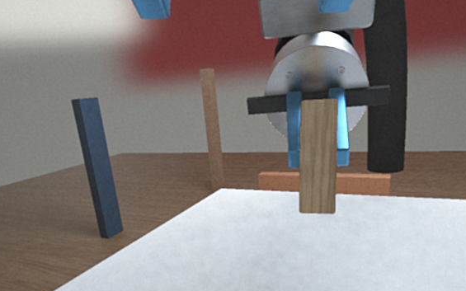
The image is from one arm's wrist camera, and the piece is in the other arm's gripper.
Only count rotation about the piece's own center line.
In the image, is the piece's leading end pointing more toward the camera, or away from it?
Toward
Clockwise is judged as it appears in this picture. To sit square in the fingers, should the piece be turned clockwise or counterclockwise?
Counterclockwise
